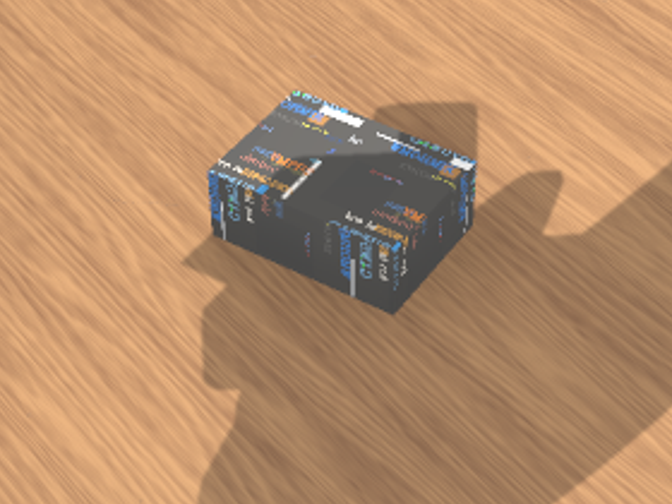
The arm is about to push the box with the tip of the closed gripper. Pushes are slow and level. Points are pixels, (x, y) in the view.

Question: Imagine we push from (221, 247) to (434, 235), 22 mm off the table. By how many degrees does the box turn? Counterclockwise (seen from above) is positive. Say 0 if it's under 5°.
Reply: 28
